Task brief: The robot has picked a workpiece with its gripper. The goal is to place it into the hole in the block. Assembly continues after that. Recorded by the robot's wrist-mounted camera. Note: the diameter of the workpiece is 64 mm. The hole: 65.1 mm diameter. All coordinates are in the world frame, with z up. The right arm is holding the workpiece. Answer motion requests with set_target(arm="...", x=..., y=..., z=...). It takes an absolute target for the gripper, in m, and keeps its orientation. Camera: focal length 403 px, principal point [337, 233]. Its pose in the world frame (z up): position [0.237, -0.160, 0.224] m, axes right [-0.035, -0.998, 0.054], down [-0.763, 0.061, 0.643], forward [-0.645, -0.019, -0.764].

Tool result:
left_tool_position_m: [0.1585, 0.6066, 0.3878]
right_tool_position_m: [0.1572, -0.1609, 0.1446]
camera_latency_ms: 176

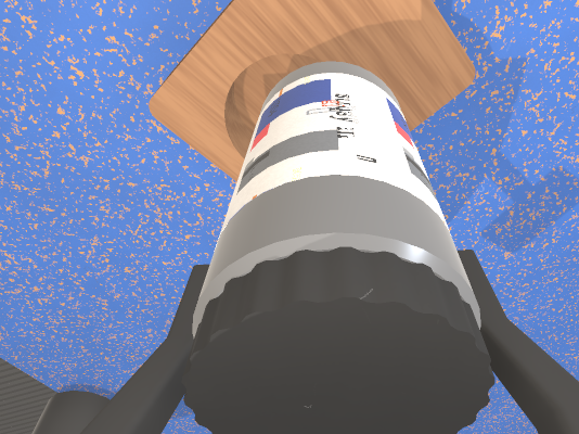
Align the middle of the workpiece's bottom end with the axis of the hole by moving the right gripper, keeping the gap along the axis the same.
set_target(arm="right", x=0.1535, y=-0.1424, z=0.1446)

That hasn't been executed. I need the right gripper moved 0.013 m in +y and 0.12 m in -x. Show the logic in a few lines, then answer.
Now at [0.1572, -0.1609, 0.1446]
Move by [-0.1200, 0.0130, 0.0000]
x: 0.1572 - 0.1200 = 0.0372
y: -0.1609 + 0.0130 = -0.1479
z: 0.1446 + 0.0000 = 0.1446
So: set_target(arm="right", x=0.0372, y=-0.1479, z=0.1446)

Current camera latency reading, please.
176 ms
